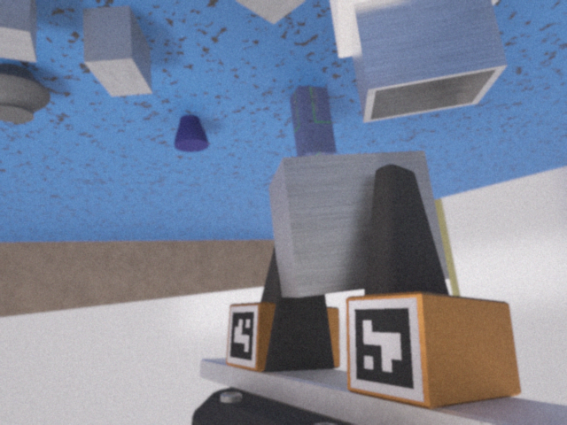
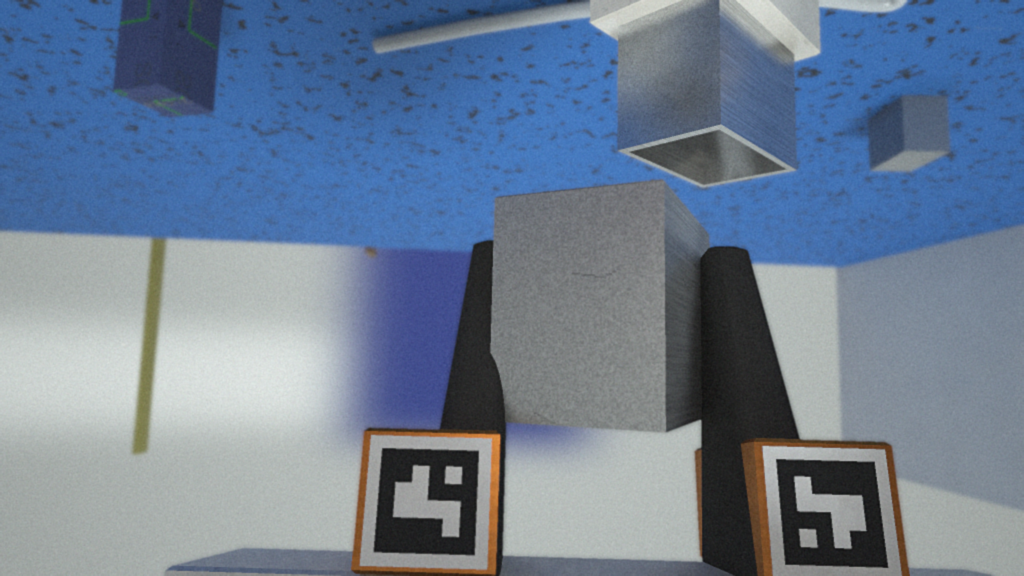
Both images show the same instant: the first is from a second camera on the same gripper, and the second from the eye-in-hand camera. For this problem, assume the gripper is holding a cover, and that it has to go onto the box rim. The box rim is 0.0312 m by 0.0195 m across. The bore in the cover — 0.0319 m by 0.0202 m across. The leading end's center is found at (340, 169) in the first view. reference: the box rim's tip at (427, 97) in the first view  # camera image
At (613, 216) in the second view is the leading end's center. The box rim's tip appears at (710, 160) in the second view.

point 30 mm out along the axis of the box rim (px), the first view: (450, 211)
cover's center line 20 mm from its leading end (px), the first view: (351, 243)
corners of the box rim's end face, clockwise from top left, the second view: (617, 150), (720, 124), (797, 170), (702, 187)
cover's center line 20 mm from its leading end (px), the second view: (612, 342)
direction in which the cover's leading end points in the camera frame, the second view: [0.02, -0.99, 0.12]
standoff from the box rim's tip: 14.3 mm
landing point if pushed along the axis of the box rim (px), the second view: (614, 130)
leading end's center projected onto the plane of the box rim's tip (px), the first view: (332, 120)
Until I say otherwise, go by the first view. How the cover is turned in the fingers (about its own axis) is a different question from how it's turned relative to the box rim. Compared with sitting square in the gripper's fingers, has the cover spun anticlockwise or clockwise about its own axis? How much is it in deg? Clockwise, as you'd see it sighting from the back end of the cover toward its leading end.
25° anticlockwise
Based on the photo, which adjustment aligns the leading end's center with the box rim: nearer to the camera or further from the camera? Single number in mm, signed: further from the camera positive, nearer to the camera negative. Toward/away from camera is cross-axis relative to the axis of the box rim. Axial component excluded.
-0.3
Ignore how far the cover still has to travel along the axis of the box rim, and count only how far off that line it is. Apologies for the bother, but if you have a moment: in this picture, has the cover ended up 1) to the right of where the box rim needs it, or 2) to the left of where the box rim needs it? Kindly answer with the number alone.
2
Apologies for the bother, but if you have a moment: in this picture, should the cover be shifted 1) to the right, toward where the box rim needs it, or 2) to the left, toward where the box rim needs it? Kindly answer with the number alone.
1
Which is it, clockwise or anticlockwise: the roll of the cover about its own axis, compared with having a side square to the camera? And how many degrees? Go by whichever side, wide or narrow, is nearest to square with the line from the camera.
21° clockwise
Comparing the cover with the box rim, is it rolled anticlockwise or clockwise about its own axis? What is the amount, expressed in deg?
18° clockwise
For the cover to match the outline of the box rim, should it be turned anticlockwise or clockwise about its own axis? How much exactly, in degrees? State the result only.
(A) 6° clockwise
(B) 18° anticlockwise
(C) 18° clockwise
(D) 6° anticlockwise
B
